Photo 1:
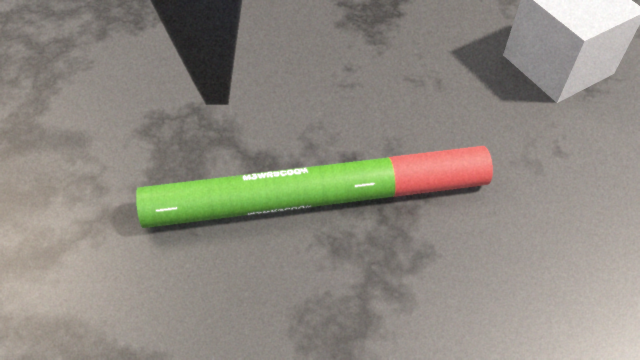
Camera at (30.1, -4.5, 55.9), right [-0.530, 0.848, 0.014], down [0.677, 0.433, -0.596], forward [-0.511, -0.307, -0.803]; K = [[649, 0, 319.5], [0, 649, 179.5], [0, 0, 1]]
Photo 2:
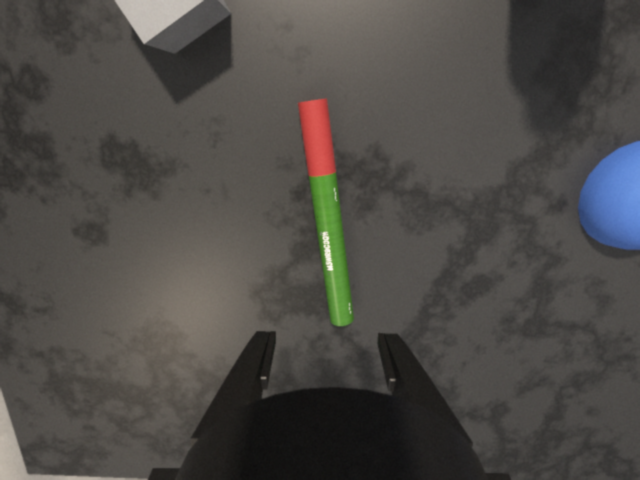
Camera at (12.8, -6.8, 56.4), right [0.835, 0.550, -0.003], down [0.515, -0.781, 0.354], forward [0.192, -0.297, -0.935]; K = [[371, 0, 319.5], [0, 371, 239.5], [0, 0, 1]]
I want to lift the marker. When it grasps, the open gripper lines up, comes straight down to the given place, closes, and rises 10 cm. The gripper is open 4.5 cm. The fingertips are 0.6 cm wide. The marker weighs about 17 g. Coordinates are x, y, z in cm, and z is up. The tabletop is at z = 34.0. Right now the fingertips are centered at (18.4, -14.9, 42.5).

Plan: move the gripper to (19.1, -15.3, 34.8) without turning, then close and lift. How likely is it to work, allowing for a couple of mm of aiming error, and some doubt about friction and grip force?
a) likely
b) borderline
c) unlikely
b
